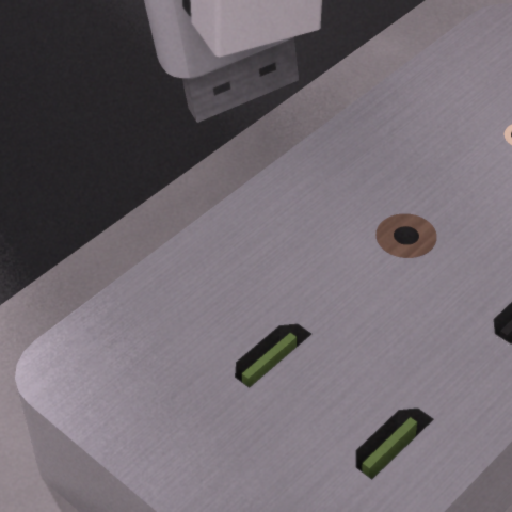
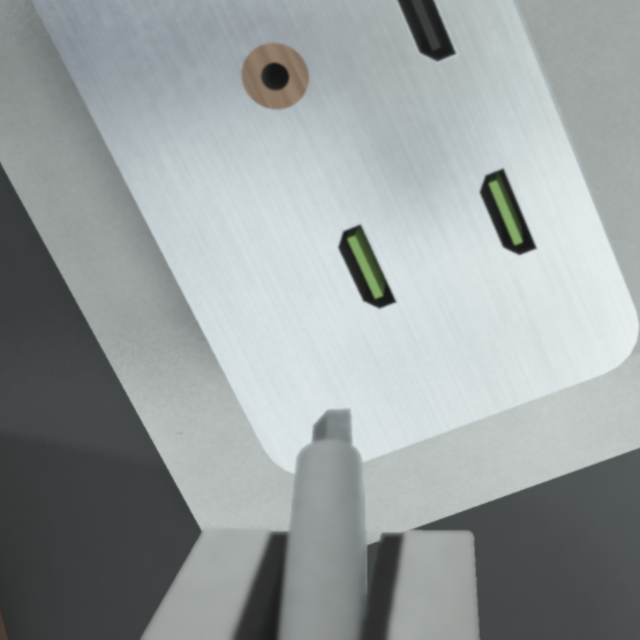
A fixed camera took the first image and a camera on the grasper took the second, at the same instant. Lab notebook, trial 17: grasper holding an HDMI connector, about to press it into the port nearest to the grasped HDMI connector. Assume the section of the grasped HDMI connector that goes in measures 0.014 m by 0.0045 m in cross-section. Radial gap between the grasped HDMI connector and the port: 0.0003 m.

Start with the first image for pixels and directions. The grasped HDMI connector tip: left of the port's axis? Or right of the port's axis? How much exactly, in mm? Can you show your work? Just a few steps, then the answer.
Tip at [241, 90], port at [269, 352]
Gap along the axis ≈ 55.9 mm
Pushed straight in, it lands at [251, 365]
Its miss has a component of 18.0 px left
Scale that way ≈ 6.37 px/mm
Offset = 18.0 / 6.37 = 2.8 mm
Answer: Left, 2.8 mm

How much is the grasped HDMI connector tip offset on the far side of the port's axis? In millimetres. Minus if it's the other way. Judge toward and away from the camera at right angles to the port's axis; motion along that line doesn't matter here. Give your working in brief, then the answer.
The first image: tip at [241, 90], port at [269, 352]
The second image: tip at [334, 457], port at [364, 269]
Let g be the gap along the axis, d the offset away from the first image's camera, and s the offset to the right in the first image
s ≈ -2.8 mm
In the first image it looks 32.7 mm out along the axis: 0.62 g + 0.78 d + 0.01 s = 32.7
In the second image it looks 2.3 mm across the axis (right is positive): -0.99 d + 0.13 s = 2.3
Solving: g = 56.2 mm, d = -2.7 mm
Answer: -2.7

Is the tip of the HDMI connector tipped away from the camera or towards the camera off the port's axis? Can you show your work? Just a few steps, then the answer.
Tip at [241, 90]
10 mm back along its center line: [231, 34]
If it were straight, that would be at [238, 26]
The difference has a component of 6.4 px towards the camera
At about 5.19 px/mm, that's 6.4 / 5.19 = 1.2 mm
Its rear end leans asin(1.2 / 10) = 7° that way, so its tip points away from the camera
Answer: Away

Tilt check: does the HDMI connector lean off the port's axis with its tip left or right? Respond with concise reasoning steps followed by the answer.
Tip at [241, 90]
10 mm back along its center line: [231, 34]
If it were straight, that would be at [238, 26]
The difference has a component of 7.2 px left
At about 8.38 px/mm, that's 7.2 / 8.38 = 0.9 mm
Its rear end leans asin(0.9 / 10) = 5° that way, so its tip points right
Answer: Right

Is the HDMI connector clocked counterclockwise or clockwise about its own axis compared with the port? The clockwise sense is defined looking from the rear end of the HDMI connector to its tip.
Clockwise

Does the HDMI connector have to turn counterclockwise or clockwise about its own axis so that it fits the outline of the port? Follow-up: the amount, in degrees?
Counterclockwise, 22°

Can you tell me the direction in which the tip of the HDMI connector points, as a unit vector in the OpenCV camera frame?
[0.08, 0.58, 0.81]

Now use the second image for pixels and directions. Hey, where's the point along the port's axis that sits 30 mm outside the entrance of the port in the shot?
[345, 343]

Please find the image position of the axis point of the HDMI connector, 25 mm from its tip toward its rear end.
[327, 603]

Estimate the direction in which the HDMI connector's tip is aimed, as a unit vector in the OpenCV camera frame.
[-0.08, -0.43, 0.90]

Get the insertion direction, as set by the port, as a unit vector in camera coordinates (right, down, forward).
[0.00, -0.31, 0.95]

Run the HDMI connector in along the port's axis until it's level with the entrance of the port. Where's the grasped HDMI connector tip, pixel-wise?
[373, 290]
